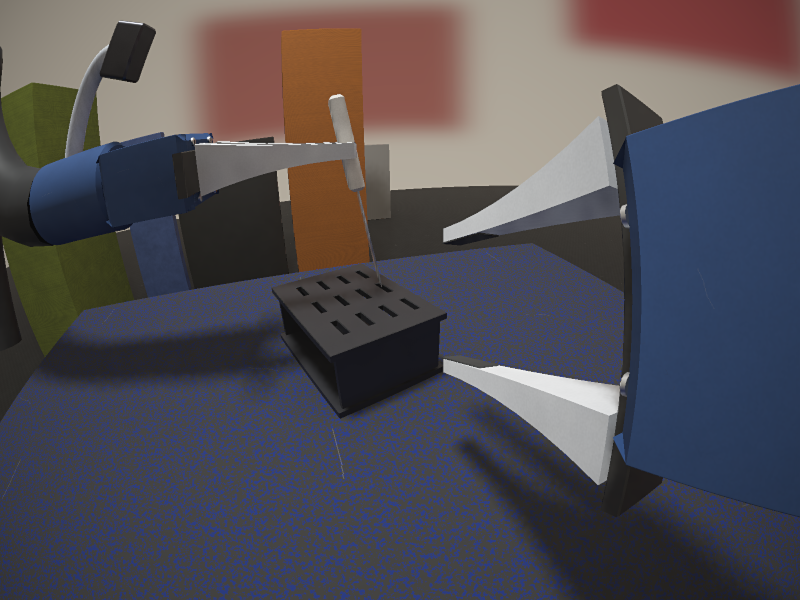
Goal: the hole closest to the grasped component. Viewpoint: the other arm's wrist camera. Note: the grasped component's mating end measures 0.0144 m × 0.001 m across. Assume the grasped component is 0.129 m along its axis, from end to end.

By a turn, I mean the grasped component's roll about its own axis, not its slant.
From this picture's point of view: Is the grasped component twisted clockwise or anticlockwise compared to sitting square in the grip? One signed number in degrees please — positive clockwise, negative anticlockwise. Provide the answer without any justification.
0
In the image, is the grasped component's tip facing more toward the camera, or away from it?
away
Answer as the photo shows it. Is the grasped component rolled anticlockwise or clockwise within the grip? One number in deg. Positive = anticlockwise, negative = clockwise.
0
